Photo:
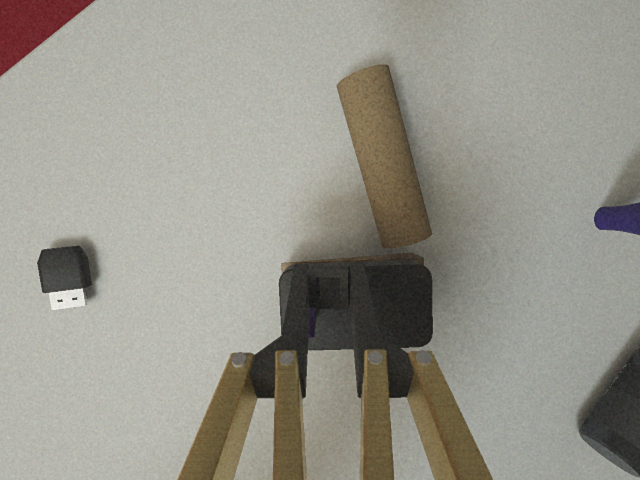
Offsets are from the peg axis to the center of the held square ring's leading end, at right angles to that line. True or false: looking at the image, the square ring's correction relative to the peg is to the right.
False
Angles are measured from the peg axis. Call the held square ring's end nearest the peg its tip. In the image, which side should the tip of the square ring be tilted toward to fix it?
Left
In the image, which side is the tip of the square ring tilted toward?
Right
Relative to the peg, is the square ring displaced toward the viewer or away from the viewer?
Toward the viewer
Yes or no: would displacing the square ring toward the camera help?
No
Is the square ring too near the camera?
Yes
